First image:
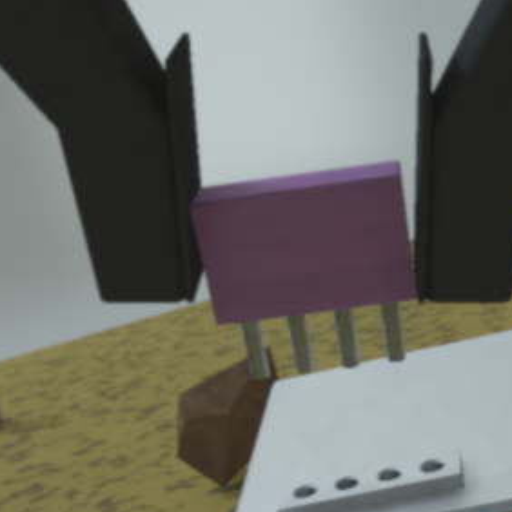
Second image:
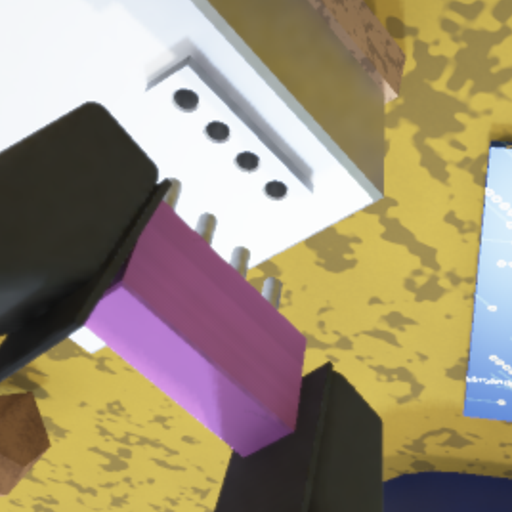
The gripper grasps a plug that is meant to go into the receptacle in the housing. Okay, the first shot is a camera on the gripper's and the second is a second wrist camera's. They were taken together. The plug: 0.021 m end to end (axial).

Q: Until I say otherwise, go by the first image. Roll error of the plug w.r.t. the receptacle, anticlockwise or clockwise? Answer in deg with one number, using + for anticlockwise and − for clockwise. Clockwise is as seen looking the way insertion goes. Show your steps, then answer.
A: Across its leading end, its midline runs from (253, 376) to (404, 357)
Matched to the receptacle, that would run from (253, 375) to (405, 358)
So it's rolled about 2° anticlockwise
=> +2

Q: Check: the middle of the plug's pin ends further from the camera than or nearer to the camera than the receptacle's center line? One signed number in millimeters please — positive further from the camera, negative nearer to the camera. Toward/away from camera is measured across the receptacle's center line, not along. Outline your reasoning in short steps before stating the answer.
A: The first image: leading end at (328, 367), receptacle at (368, 478)
The second image: leading end at (225, 237), receptacle at (232, 147)
Let g be the gap along the axis, d the offset away from the first image's camera, and s the offset to the right in the first image
s ≈ -0.9 mm
In the first image it looks 13.0 mm out along the axis: 0.89 g + 0.46 d = 13.0
In the second image it looks 0.9 mm across the axis (right is positive): -0.51 d - 0.86 s = 0.9
Solving: g = 14.7 mm, d = -0.2 mm
=> -0.2

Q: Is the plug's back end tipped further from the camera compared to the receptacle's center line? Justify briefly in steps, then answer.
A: Leading end at (328, 367)
20 mm back along its center line: (298, 192)
If it were straight, that would be at (278, 193)
The difference has a component of 2.8 px nearer to the camera
At about 1.98 px/mm, that's 2.8 / 1.98 = 1.4 mm
Its back end leans asin(1.4 / 20) = 4° that way, so its leading end points further from the camera
=> no

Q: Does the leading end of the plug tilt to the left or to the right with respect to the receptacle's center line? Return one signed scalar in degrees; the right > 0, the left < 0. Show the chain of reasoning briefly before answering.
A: Leading end at (328, 367)
20 mm back along its center line: (298, 192)
If it were straight, that would be at (278, 193)
The difference has a component of 19.0 px to the right
At about 9.73 px/mm, that's 19.0 / 9.73 = 2.0 mm
Its back end leans asin(2.0 / 20) = 6° that way, so its leading end points to the left
=> -6
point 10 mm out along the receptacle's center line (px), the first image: (346, 402)
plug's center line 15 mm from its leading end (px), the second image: (199, 331)
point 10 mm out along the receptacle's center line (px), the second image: (221, 204)
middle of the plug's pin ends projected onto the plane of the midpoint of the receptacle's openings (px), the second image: (240, 150)
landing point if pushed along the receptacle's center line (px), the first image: (361, 481)

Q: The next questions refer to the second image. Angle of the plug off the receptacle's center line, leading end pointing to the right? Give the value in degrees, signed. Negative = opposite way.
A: +3

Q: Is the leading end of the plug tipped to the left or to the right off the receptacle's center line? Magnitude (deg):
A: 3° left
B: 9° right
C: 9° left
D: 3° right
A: D
